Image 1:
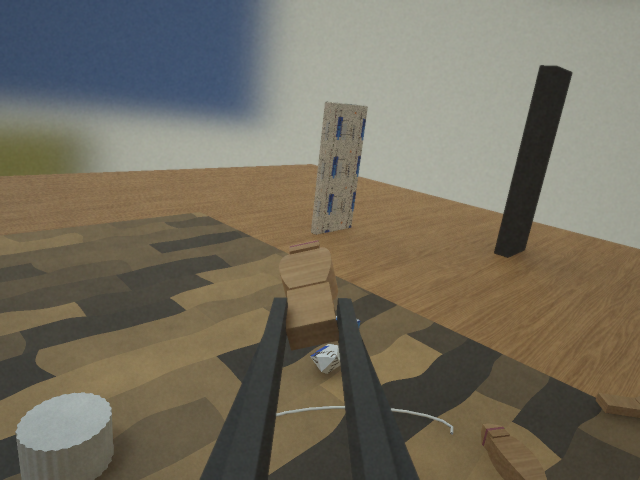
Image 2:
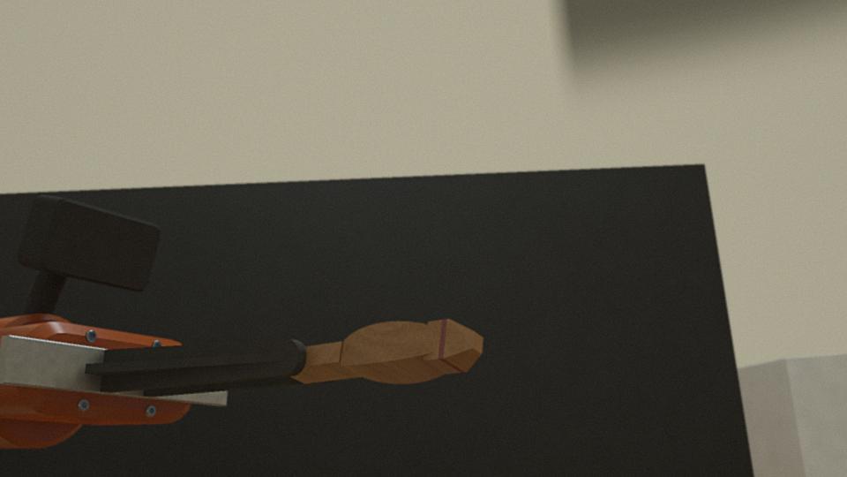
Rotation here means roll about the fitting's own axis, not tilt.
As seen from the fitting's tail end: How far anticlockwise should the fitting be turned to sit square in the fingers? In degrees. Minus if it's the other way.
-13
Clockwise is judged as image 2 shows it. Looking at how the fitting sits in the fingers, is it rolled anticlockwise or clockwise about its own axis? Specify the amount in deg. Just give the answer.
Clockwise, 13°
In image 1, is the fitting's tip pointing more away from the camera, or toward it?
Away
